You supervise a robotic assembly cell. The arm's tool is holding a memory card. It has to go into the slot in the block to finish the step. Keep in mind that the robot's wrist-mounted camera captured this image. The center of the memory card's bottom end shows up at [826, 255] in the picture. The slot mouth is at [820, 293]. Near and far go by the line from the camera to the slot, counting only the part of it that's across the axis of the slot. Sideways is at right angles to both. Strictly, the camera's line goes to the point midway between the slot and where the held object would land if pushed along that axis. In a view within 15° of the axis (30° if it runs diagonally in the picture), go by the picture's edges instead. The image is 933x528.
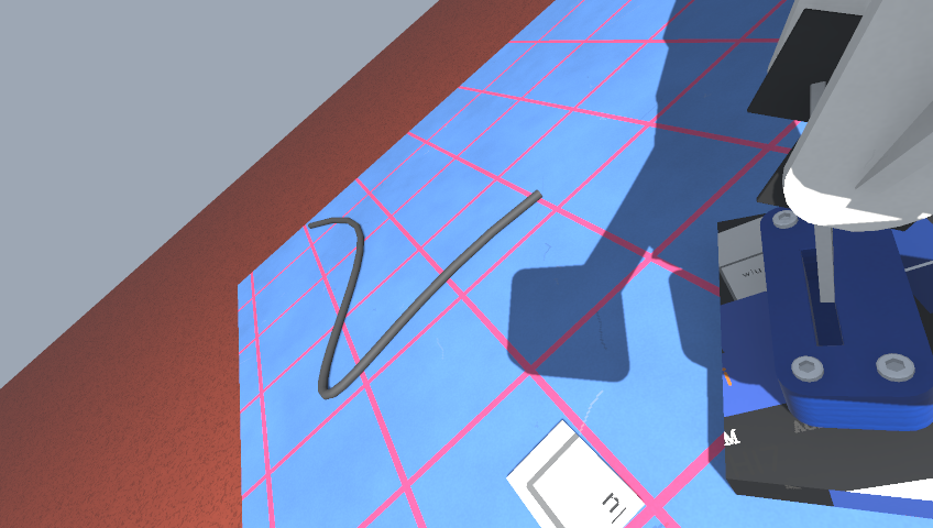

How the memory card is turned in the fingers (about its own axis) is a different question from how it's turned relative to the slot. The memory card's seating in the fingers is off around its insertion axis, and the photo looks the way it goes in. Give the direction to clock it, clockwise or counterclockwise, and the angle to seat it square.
counterclockwise, 6°

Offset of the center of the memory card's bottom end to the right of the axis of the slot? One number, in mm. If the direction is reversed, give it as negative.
+2.3

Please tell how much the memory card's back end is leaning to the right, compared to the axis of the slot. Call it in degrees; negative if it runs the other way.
+4

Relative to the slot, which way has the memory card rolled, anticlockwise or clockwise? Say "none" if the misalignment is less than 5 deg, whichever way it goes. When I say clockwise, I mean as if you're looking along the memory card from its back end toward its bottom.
clockwise

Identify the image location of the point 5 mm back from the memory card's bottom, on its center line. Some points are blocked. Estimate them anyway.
[825, 237]

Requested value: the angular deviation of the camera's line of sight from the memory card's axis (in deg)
42

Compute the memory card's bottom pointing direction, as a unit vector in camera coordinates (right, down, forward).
[0.49, 0.65, 0.57]

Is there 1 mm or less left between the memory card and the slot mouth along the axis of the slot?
no

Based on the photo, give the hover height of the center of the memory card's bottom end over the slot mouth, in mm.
12.5

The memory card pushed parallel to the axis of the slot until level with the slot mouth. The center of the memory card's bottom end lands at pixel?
[833, 292]

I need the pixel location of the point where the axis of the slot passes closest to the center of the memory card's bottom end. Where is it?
[812, 256]

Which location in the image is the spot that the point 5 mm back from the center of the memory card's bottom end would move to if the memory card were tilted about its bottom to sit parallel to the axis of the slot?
[823, 238]
